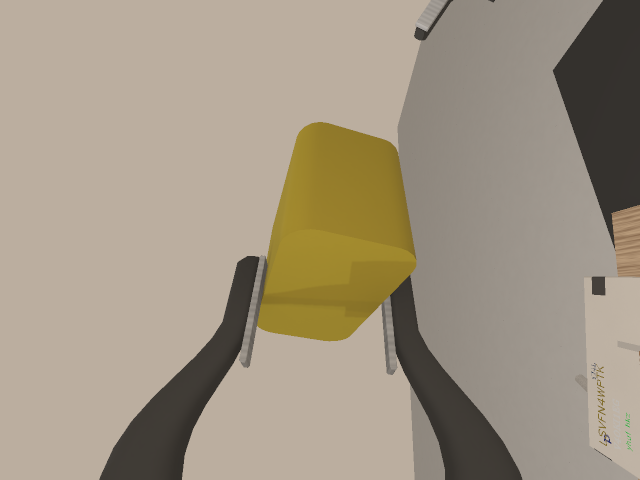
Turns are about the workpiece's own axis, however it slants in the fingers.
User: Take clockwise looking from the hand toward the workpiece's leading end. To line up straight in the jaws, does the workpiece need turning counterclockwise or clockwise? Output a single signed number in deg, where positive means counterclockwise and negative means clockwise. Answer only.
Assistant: 16
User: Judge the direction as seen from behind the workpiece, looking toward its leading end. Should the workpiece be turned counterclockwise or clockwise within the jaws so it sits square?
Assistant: Counterclockwise
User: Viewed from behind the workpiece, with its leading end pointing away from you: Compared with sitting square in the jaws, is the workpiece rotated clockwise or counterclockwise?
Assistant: Clockwise
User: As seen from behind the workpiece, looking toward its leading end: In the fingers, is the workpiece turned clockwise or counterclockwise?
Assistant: Clockwise
